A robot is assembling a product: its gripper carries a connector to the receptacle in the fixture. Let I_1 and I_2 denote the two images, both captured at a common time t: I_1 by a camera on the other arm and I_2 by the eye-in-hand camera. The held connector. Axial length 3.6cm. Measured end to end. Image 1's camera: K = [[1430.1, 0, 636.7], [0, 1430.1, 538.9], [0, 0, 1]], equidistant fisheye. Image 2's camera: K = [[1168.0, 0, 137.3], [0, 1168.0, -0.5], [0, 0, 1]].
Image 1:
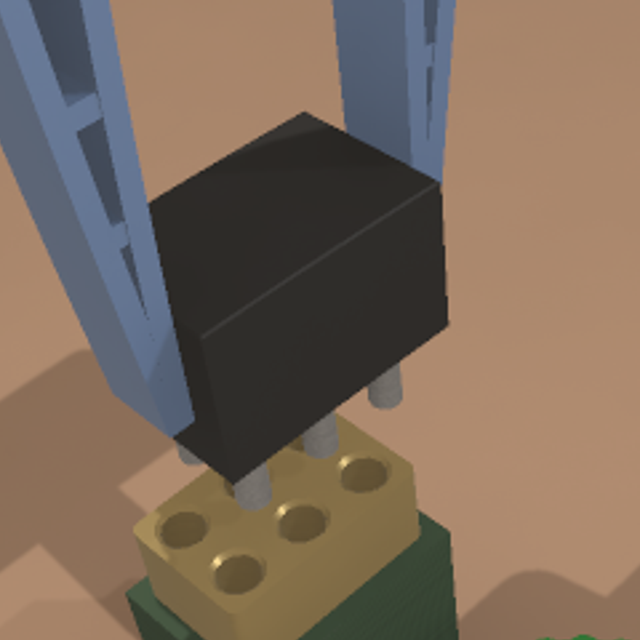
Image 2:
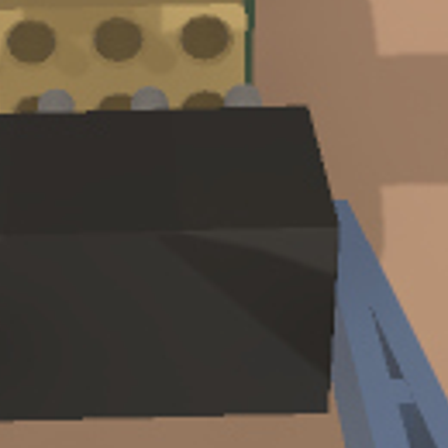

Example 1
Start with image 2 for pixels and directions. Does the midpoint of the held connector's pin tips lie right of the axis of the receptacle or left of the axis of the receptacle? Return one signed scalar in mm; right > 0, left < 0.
+4.2
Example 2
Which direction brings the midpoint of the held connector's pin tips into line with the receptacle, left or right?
left
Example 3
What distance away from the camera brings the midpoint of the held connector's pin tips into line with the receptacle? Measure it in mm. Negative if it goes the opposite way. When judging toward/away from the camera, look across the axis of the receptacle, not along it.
-1.8
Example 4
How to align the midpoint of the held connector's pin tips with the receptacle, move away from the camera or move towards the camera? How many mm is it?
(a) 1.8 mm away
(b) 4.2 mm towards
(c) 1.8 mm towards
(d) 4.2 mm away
c
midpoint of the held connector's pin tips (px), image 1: (291, 424)
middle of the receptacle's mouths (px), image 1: (273, 498)
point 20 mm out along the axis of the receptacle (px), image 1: (252, 396)
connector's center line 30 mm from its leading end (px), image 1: (262, 249)
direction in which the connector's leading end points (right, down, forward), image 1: [-0.05, 0.64, 0.77]
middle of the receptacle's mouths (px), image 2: (119, 80)
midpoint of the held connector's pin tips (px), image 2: (150, 141)
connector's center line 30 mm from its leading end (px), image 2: (155, 294)
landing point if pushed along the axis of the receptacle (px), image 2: (148, 91)
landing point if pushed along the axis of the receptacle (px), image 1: (303, 488)
